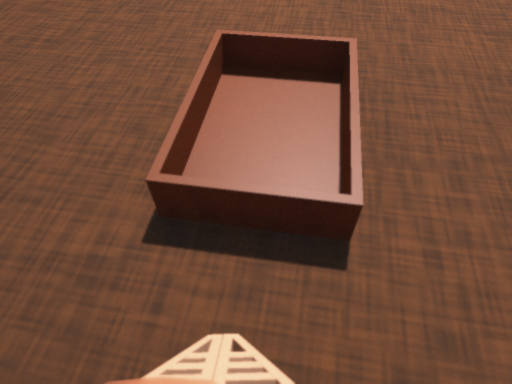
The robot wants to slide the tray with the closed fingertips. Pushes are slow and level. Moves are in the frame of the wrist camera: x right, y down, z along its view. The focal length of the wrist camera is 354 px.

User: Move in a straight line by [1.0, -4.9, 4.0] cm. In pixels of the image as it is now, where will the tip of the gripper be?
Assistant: [256, 188]

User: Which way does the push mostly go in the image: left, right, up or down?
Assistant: up

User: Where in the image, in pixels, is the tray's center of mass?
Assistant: [271, 122]

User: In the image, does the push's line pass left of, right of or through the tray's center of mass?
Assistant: Through it

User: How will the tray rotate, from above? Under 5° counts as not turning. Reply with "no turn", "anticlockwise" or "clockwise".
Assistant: no turn

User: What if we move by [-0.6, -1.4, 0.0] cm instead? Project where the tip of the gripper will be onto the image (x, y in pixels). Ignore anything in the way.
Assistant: [205, 297]

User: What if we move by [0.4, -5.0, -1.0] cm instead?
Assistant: [233, 183]
